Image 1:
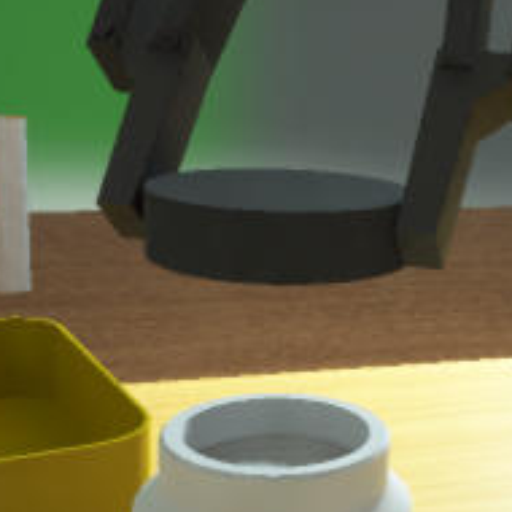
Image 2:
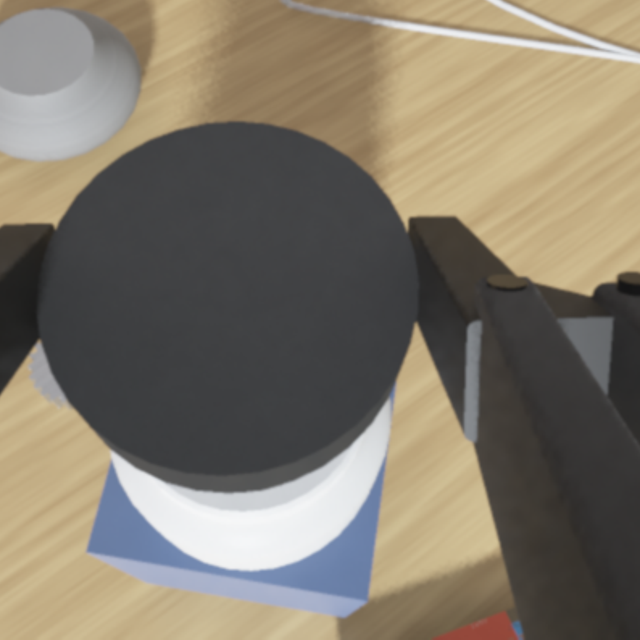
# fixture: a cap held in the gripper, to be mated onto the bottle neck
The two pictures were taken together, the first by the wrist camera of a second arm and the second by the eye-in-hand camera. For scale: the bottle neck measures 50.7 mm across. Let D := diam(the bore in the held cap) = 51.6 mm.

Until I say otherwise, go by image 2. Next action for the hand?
It's lined up and straight, so guide it straight on.
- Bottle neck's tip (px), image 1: [276, 429]
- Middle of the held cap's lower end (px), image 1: [280, 253]
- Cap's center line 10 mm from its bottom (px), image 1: [281, 207]
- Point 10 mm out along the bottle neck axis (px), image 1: [277, 387]
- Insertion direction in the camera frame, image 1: [-0.06, 0.97, 0.22]
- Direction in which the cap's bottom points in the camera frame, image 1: [-0.06, 0.97, 0.23]
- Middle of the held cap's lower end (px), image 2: [236, 314]
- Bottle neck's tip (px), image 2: [247, 385]
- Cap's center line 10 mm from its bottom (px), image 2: [232, 291]
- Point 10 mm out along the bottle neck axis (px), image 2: [245, 371]
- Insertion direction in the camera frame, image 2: [-0.06, 0.46, 0.89]
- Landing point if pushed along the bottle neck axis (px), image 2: [247, 383]
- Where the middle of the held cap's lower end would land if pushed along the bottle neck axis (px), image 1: [276, 430]

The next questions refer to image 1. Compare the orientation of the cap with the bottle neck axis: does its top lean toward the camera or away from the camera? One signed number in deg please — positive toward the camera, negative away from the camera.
0.2
